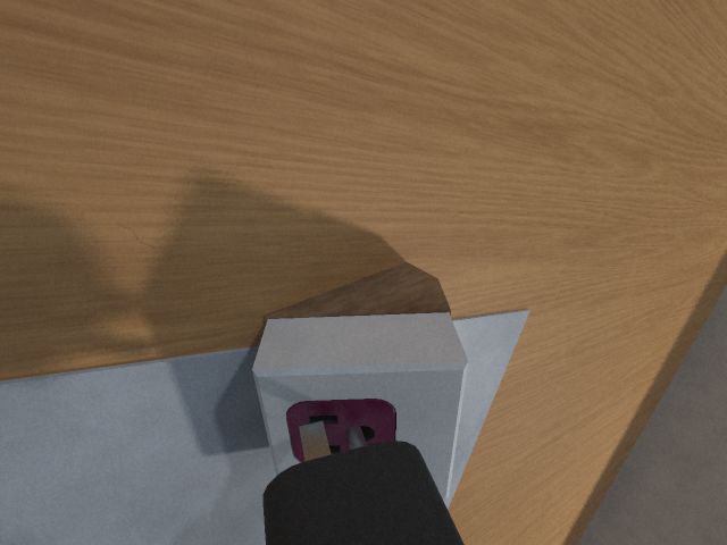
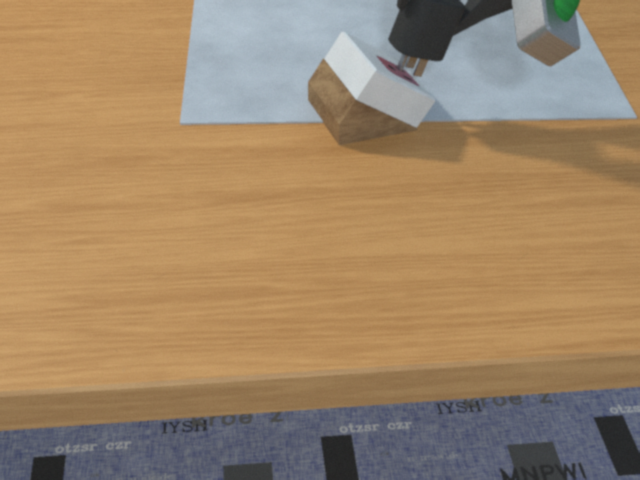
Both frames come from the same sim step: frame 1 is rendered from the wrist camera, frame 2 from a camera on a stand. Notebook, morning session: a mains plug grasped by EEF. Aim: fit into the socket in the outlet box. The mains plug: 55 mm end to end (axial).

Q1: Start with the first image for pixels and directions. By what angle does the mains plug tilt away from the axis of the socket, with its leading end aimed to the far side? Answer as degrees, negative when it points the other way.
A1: 1
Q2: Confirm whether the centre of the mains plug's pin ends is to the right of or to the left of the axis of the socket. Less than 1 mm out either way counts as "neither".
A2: left
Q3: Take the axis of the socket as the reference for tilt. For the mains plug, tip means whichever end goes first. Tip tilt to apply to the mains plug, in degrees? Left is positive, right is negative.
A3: -14°
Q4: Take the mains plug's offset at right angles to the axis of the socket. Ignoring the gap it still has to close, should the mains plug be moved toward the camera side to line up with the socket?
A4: No
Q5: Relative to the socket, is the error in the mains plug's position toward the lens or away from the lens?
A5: Toward the lens
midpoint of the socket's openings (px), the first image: x=342, y=434
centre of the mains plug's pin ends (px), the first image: x=331, y=435
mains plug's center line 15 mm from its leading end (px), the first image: x=345, y=486
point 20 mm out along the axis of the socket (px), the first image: x=341, y=504
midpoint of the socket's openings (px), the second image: x=398, y=70
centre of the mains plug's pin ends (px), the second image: x=406, y=70
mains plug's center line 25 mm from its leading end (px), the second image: x=420, y=37
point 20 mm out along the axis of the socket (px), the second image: x=414, y=46
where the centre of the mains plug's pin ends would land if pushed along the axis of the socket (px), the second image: x=403, y=75
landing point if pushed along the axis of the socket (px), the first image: x=332, y=424
